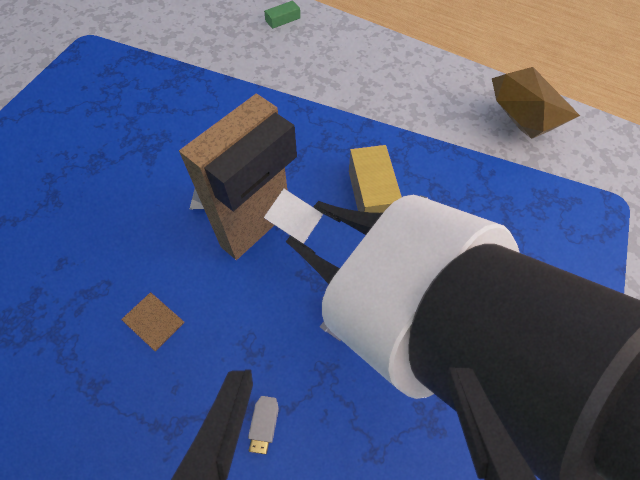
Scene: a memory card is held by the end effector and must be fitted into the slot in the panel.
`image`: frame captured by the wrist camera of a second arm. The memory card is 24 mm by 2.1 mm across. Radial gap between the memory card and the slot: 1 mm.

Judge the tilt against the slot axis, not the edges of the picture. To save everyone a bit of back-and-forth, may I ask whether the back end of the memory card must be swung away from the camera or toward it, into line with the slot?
Toward

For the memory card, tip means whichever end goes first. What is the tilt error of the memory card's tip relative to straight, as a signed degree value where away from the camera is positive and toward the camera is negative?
-15°

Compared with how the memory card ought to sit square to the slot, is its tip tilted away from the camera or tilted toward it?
Toward it

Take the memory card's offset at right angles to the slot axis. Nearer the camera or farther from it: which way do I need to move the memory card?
Nearer the camera.

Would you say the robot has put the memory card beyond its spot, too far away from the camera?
Yes

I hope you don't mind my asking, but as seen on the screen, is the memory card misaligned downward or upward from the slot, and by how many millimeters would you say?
Downward, 2.2 mm

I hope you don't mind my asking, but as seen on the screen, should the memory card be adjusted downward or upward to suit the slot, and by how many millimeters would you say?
Upward, 2.2 mm

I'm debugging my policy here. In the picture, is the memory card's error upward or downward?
Downward
